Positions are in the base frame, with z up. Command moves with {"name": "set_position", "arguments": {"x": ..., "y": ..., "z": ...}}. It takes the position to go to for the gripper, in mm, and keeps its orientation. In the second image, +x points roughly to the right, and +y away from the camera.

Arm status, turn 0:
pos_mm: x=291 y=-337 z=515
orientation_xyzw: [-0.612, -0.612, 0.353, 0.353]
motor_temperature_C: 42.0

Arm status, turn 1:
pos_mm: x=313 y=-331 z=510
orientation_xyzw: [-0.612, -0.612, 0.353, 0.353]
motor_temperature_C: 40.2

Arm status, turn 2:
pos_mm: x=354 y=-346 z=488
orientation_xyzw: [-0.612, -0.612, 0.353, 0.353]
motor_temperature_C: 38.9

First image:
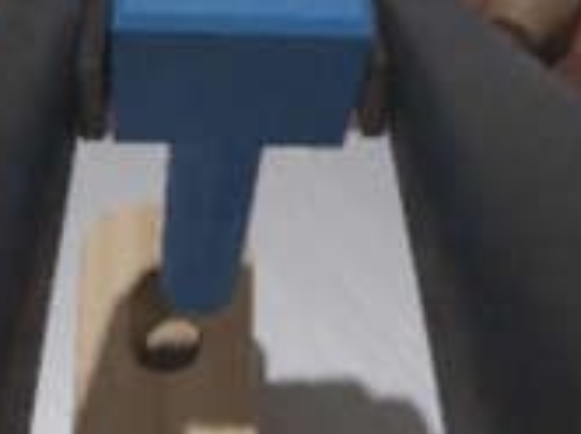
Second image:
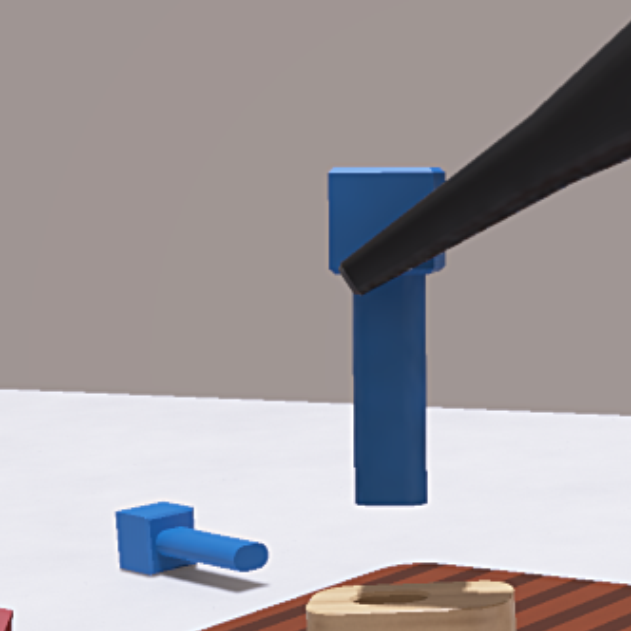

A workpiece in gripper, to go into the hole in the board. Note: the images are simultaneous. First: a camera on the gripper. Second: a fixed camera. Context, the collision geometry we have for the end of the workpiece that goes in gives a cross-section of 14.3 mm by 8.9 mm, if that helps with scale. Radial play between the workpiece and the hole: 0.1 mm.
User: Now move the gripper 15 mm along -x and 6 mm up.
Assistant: {"name": "set_position", "arguments": {"x": 339, "y": -346, "z": 494}}
